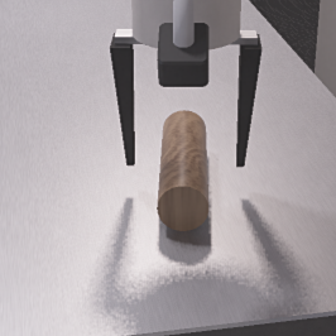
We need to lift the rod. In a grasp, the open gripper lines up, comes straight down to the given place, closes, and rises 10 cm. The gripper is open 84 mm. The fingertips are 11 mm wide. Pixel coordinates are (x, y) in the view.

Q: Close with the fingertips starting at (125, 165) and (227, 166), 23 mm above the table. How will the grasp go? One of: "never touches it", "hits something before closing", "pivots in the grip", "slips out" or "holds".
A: holds
